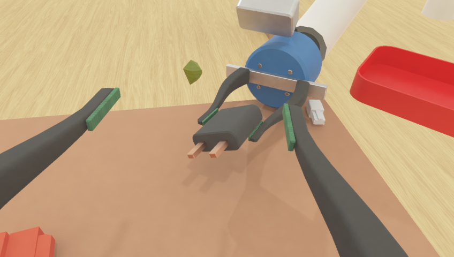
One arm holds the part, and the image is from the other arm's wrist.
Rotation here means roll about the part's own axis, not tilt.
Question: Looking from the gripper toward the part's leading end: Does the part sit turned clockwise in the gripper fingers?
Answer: Yes

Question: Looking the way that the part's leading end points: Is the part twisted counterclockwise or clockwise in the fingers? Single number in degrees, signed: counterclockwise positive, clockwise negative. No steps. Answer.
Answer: -24
